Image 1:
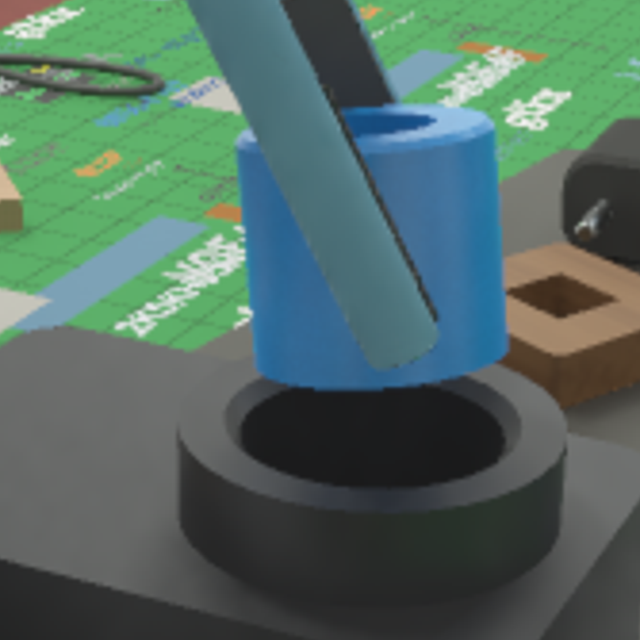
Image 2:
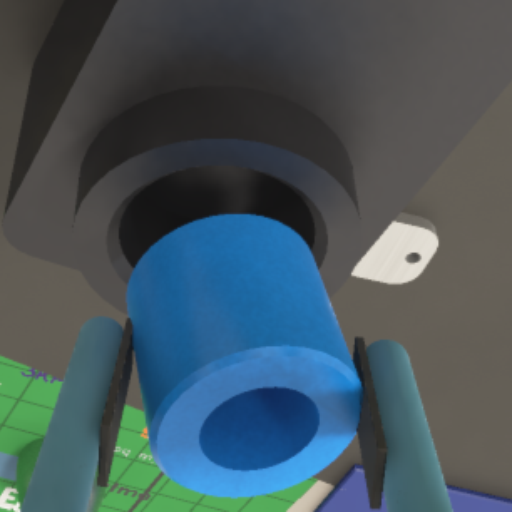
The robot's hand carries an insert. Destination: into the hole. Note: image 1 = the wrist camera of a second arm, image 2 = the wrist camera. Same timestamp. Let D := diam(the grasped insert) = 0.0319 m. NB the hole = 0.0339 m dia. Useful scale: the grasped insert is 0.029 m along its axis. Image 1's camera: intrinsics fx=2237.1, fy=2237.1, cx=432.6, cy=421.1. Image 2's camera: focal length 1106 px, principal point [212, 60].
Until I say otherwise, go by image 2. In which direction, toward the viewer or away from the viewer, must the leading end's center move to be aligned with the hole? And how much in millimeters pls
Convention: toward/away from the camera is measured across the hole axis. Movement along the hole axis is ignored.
toward, 0.8 mm
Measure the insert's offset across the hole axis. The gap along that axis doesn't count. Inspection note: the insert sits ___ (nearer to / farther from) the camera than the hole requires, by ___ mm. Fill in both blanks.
Farther from, 0.8 mm
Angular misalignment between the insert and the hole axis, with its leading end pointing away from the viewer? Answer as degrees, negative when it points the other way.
5.7
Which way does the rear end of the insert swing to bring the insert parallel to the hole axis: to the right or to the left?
left
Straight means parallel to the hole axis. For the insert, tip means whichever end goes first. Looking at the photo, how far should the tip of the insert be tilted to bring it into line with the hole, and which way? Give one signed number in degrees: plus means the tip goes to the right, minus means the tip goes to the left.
10.1°
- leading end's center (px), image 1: [381, 354]
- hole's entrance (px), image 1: [373, 419]
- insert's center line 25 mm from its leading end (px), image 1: [366, 157]
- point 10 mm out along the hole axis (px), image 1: [375, 348]
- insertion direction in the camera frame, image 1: [-0.05, 0.90, 0.44]
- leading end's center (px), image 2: [222, 288]
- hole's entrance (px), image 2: [217, 245]
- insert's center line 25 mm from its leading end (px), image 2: [254, 408]
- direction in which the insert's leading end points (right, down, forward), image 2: [-0.18, -0.53, 0.83]
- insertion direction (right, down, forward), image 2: [-0.01, -0.62, 0.78]
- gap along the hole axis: 8.8 mm
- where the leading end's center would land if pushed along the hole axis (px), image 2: [221, 248]
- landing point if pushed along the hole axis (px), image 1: [379, 417]
